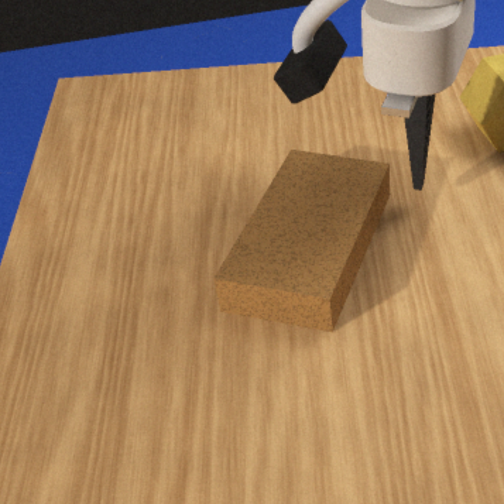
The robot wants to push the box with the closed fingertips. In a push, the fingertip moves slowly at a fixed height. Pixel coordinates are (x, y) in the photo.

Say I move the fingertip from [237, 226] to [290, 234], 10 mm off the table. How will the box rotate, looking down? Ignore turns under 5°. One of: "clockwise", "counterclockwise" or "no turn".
no turn
